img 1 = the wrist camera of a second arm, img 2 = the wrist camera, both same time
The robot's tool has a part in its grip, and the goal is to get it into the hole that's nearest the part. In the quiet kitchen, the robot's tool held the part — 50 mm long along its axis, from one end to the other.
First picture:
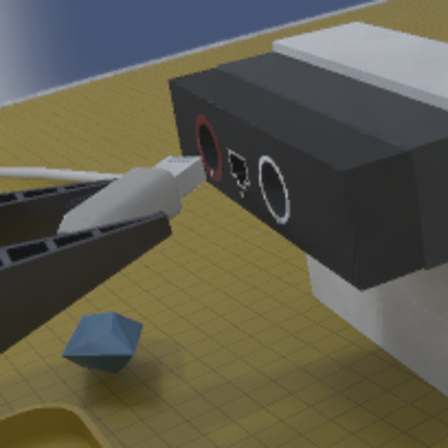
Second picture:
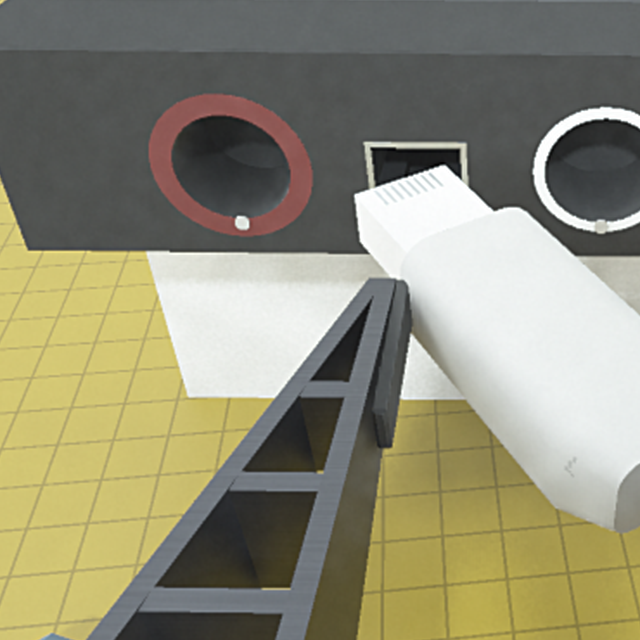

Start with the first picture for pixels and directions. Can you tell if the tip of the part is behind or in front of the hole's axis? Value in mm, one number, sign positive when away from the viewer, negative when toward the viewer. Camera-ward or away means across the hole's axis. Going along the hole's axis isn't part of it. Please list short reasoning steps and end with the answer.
The first picture: tip at (188, 167), hole at (238, 167)
The second picture: tip at (401, 202), hole at (417, 170)
Let g be the gap along the axis, d the offset away from the first picture's camera, and s the offset downward in the first picture
s ≈ -3.9 mm
In the first picture it looks 13.7 mm out along the axis: 0.95 g + 0.31 d = 13.7
In the second picture it looks -1.0 mm across the axis (right is positive): -0.83 d + 0.56 s = -1.0
Solving: g = 14.9 mm, d = -1.4 mm
Final answer: -1.4
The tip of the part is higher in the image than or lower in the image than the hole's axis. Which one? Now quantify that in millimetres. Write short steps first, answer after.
Tip at (188, 167), hole at (238, 167)
Gap along the axis ≈ 15.0 mm
Pushed straight in, it lands at (236, 153)
Its miss has a component of 13.6 px toward the top of the picture
Scale that way ≈ 3.49 px/mm
Offset = 13.6 / 3.49 = 3.9 mm
Final answer: 3.9 mm higher
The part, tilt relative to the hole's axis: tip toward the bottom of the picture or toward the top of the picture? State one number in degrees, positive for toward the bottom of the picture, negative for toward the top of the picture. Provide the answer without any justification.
-14
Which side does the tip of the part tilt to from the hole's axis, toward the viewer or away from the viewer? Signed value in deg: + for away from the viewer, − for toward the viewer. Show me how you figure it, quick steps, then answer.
If it were straight, the part would be seen about 75° from end-on
It's seen about 44° from end-on
Its tail end leans 75 - 44 = 31° toward the viewer, so its tip points away from the viewer
Final answer: 31
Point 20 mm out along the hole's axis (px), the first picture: (174, 185)
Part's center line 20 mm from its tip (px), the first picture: (145, 197)
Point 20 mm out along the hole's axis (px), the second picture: (397, 255)
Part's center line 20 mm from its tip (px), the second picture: (489, 294)
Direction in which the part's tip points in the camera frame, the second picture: [-0.55, -0.56, 0.62]
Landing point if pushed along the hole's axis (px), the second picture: (416, 142)
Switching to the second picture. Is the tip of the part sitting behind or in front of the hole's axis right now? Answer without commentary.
In front
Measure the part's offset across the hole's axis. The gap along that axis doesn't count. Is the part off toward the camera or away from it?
toward
